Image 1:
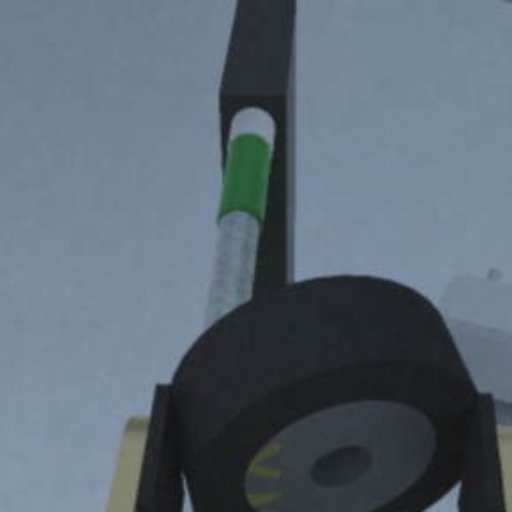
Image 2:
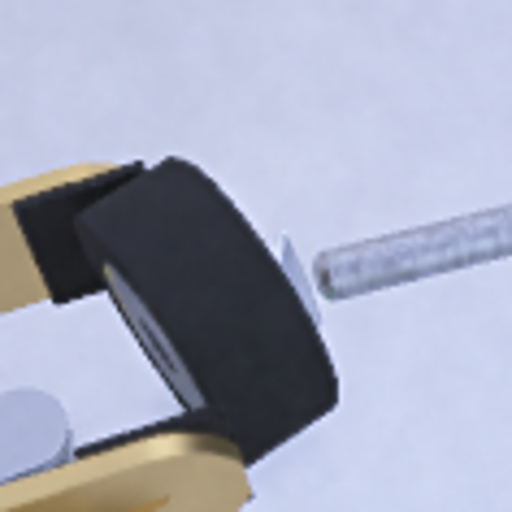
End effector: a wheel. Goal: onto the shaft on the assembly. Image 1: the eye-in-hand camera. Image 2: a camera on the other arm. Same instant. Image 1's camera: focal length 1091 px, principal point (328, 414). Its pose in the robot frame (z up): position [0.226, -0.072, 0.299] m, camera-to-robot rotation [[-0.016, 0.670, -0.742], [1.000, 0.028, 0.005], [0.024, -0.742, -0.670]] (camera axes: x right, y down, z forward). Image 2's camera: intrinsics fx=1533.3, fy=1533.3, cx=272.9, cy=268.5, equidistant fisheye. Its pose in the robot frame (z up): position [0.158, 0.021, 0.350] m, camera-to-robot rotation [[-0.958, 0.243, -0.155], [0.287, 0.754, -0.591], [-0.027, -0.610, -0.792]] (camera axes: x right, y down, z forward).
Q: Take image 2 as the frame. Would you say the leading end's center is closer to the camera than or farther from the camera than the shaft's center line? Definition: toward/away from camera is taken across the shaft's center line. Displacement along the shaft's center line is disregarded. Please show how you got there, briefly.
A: Image 2: leading end at (255, 280), shaft at (317, 279)
Image 1: leading end at (310, 377), shaft at (208, 442)
Let g be the gap along the axis, d the offset away from image 2's camera, and s the offset downward in image 2
s ≈ -1.6 mm
In image 2 it looks 6.3 mm out along the axis: 0.98 g + 0.18 d = 6.3
In image 1 it looks -8.5 mm out along the axis: 0.7 g + 0.64 d + 0.33 s = -8.5
Solving: g = 10.9 mm, d = -24.4 mm
So: closer
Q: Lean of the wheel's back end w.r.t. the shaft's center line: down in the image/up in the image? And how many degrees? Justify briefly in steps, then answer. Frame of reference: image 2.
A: Leading end at (255, 280)
10 mm back along its center line: (176, 332)
If it were straight, that would be at (163, 303)
The difference has a component of 31.2 px down in the image
At about 9.61 px/mm, that's 31.2 / 9.61 = 3.2 mm
Its back end leans asin(3.2 / 10) = 19° that way, so its leading end points up in the image
So: down, 19°
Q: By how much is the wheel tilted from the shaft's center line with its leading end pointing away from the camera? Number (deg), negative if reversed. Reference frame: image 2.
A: 3
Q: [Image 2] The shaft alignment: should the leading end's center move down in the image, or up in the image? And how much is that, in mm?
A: down, 1.6 mm
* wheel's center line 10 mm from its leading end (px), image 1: (335, 448)
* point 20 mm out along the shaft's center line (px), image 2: (158, 319)
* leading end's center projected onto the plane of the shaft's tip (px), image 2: (354, 255)
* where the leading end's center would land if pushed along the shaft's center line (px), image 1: (312, 317)
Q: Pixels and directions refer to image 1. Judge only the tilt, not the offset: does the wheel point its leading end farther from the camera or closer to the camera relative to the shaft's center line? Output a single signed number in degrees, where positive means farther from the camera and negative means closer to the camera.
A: -8
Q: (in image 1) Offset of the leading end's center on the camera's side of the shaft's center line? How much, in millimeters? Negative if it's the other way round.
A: 21.8
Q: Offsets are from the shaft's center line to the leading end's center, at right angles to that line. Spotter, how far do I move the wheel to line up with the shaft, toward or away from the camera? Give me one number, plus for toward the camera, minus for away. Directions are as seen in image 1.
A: -21.8 mm
